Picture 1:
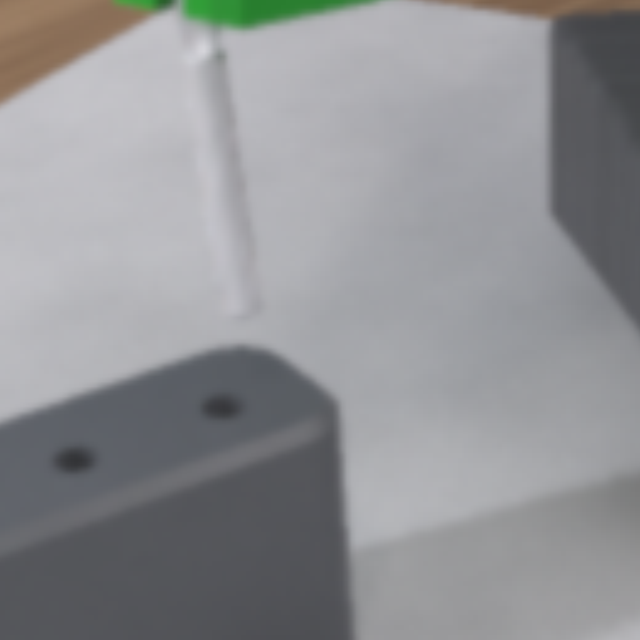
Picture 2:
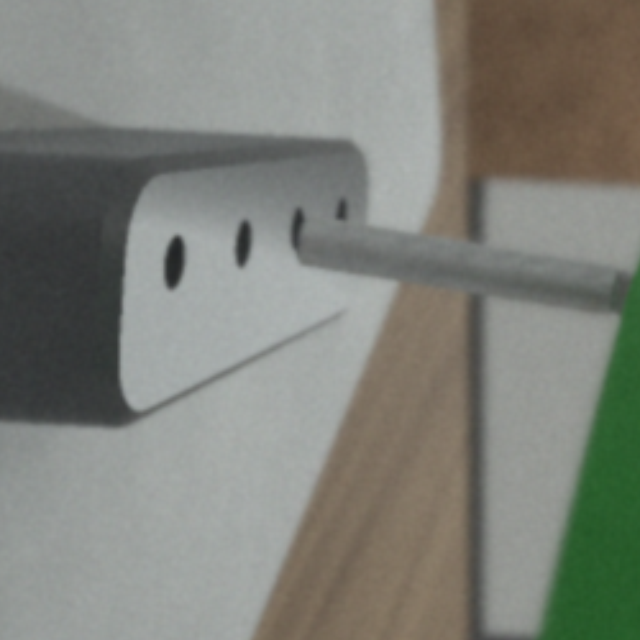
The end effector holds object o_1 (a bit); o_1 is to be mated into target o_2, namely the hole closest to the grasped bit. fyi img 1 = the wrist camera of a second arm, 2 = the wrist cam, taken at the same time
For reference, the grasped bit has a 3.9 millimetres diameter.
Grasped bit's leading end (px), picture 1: (242, 313)
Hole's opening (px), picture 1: (224, 406)
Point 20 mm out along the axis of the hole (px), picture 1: (206, 215)
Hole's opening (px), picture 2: (174, 262)
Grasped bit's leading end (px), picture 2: (303, 239)
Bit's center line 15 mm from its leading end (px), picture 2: (492, 271)
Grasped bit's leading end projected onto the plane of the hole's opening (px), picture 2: (169, 232)
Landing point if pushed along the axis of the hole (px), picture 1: (251, 412)

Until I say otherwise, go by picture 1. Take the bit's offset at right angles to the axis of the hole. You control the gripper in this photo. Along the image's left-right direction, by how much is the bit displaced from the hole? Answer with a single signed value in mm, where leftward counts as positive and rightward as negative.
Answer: -2.5 mm

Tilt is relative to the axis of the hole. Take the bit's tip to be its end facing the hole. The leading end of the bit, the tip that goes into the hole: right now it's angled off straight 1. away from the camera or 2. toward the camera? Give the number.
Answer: 2

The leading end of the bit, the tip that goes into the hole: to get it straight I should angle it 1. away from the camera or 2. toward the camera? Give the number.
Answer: 1

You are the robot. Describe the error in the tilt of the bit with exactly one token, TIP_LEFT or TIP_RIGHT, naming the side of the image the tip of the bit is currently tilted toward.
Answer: TIP_RIGHT

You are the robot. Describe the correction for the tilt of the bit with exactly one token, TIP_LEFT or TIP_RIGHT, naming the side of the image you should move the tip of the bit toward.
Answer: TIP_LEFT

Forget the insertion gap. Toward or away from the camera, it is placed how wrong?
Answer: Too much toward the camera

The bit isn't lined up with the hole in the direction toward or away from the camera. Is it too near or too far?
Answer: Too near

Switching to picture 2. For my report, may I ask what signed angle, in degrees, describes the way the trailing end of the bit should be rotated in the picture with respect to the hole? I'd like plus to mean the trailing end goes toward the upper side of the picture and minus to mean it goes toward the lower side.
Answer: +6.4°

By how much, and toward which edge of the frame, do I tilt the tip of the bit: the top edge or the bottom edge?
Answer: 6.4° toward the bottom edge
